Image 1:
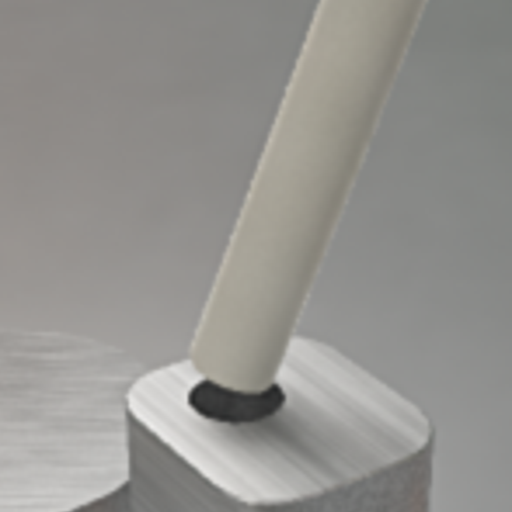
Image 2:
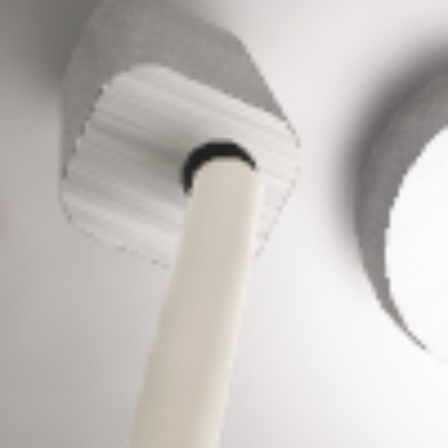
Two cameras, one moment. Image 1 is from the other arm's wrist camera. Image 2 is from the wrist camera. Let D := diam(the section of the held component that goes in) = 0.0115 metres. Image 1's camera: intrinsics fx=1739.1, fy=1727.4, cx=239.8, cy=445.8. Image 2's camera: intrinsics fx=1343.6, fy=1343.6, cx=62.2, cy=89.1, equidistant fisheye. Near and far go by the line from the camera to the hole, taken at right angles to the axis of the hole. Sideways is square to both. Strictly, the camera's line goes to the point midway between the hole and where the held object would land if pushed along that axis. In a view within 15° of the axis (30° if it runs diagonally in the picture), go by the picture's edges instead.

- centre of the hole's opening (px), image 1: [236, 397]
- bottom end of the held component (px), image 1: [229, 372]
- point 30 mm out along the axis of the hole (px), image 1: [233, 182]
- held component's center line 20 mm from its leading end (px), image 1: [284, 231]
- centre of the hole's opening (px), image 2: [219, 176]
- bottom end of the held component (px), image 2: [228, 184]
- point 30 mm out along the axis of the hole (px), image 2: [242, 243]
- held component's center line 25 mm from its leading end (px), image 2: [207, 283]
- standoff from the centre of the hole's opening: 3.2 mm
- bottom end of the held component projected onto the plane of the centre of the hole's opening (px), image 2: [226, 178]
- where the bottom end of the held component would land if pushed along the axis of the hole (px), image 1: [229, 393]

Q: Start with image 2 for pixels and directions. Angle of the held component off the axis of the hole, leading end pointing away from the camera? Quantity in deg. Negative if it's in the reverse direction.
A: -12

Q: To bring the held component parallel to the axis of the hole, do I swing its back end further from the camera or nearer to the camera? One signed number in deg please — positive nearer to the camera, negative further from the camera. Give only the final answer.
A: +12

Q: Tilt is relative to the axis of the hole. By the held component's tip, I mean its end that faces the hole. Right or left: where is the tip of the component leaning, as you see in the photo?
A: right

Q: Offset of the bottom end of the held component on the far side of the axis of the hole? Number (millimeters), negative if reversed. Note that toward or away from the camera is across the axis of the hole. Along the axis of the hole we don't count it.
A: +0.7

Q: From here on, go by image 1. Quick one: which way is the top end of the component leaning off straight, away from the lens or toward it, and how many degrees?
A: Away from the lens, 7°
